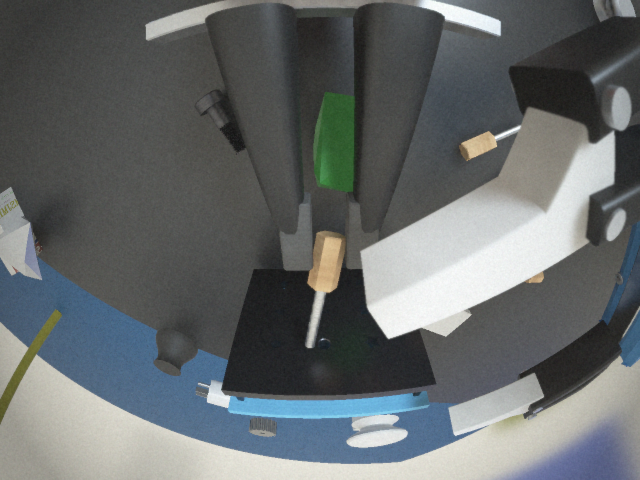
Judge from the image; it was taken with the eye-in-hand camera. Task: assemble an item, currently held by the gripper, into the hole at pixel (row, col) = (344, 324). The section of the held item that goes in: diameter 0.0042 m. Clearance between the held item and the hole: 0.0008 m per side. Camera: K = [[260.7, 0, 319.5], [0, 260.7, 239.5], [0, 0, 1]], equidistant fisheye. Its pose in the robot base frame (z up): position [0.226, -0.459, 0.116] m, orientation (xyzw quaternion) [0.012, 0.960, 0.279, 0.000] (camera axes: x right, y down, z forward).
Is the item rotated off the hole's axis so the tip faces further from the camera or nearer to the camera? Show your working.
If it were straight, the item would be seen about 35° from end-on
It's seen about 53° from end-on
Its rear end leans 53 - 35 = 18° further from the camera, so its tip points nearer to the camera
Answer: Nearer

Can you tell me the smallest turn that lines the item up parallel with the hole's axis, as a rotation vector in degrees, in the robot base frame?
[-18, 0, 12]

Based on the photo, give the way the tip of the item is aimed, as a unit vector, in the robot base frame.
[0.20, 0.93, 0.31]

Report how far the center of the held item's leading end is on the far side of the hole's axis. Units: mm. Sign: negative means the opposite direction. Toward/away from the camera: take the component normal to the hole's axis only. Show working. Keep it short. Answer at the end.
Tip at (309, 345), hole at (324, 344)
Gap along the axis ≈ 8.5 mm
Pushed straight in, it lands at (310, 355)
Its miss has a component of 10.5 px nearer to the camera
Scale that way ≈ 1.75 px/mm
Offset = 10.5 / 1.75 = 6.0 mm
Answer: -6.0

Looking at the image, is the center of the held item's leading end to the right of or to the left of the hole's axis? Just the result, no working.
Left

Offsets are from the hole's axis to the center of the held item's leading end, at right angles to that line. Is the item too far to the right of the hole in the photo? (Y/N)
N

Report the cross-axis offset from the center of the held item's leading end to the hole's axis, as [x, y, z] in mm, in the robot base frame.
[-6.3, 0.0, -6.3]

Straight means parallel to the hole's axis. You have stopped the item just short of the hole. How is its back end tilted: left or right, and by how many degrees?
Right, 13°

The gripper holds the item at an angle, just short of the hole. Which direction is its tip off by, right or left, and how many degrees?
Left, 13 degrees
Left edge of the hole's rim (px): (318, 344)
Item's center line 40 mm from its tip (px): (327, 259)
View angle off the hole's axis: 35°
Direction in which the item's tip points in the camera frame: [-0.18, 0.95, 0.24]
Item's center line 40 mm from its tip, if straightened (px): (303, 275)
